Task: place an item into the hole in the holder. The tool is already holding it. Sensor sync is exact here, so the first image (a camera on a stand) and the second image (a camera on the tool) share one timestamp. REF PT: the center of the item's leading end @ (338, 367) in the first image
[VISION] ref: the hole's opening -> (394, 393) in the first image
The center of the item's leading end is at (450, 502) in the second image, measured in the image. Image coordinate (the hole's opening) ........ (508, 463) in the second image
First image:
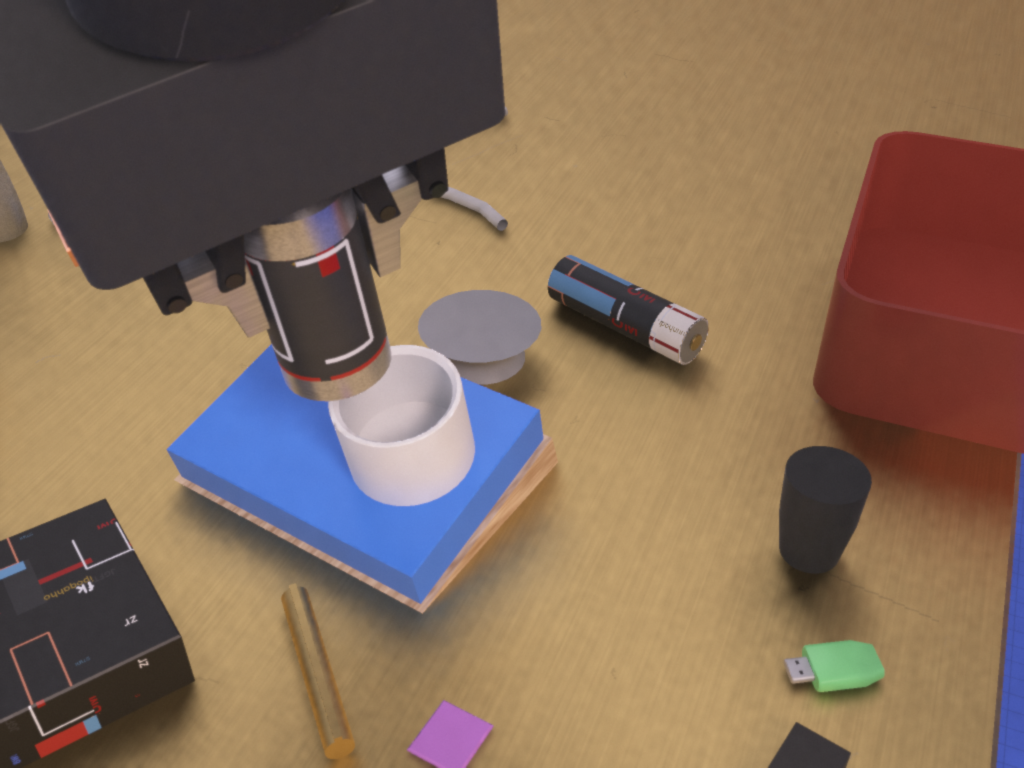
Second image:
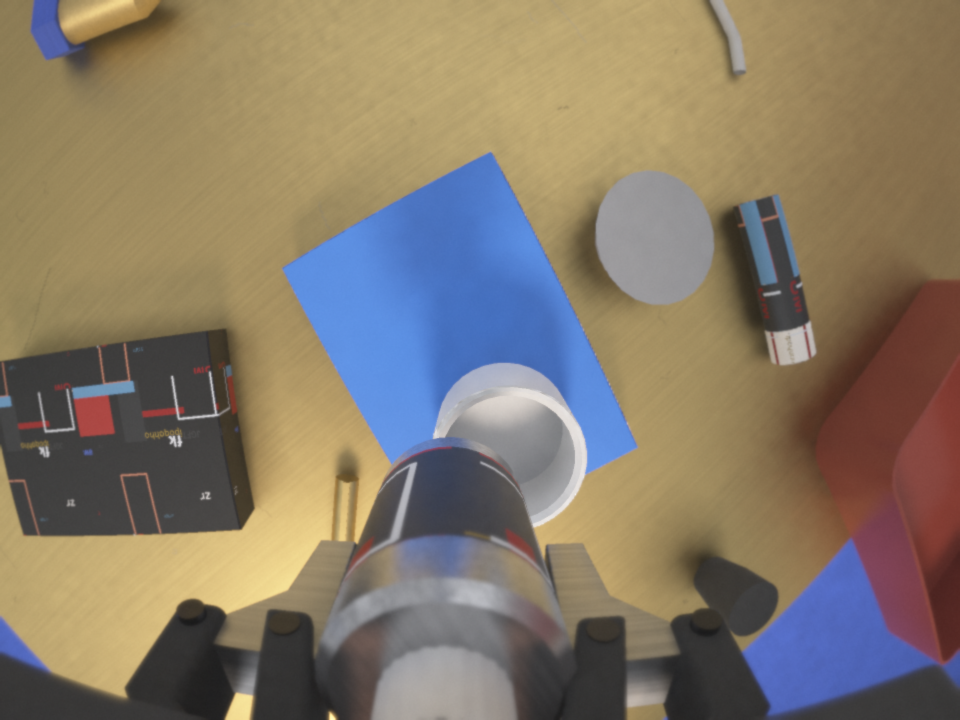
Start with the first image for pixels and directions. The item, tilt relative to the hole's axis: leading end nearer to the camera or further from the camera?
nearer

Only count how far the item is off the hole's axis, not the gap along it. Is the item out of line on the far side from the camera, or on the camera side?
On the camera side, 4.0 mm.

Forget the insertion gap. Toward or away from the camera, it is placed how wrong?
Too much toward the camera

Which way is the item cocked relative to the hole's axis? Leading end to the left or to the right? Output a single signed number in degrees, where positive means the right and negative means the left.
-1

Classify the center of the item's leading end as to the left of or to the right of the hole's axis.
left
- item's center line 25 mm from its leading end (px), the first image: (319, 302)
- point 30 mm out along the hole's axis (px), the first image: (375, 327)
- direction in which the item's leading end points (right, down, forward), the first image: [0.11, 0.72, 0.69]
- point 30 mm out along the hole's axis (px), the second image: (515, 513)
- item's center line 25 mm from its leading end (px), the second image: (449, 551)
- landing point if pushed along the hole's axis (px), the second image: (454, 466)
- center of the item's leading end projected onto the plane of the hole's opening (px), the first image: (355, 415)

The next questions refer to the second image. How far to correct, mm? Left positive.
-14.4 mm

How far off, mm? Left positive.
14.4 mm
